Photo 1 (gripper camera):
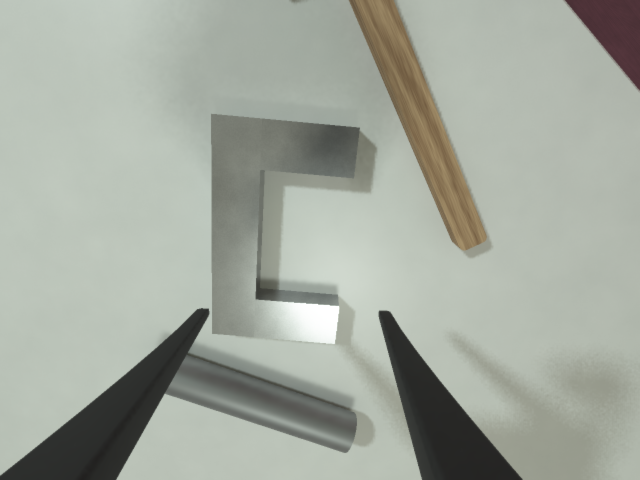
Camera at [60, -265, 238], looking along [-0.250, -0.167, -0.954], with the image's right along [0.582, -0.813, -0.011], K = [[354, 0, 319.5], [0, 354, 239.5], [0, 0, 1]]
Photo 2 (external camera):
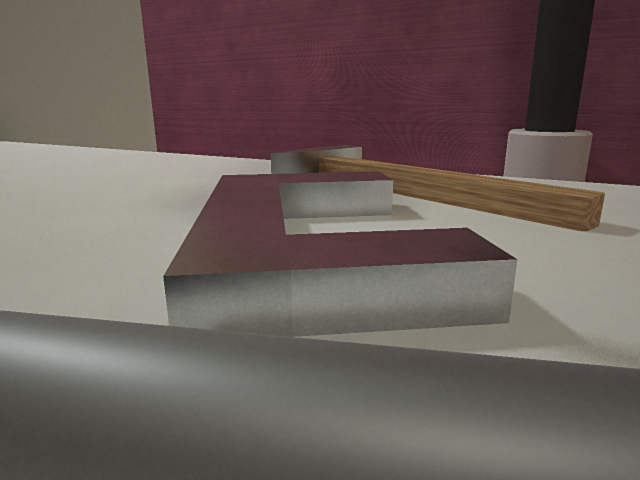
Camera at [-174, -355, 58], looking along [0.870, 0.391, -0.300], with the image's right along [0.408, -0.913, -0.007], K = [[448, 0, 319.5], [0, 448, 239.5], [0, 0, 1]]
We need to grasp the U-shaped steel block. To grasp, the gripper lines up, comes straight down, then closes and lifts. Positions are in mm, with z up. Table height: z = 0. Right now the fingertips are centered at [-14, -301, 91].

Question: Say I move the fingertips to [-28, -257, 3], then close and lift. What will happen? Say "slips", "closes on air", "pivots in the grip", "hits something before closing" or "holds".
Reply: holds
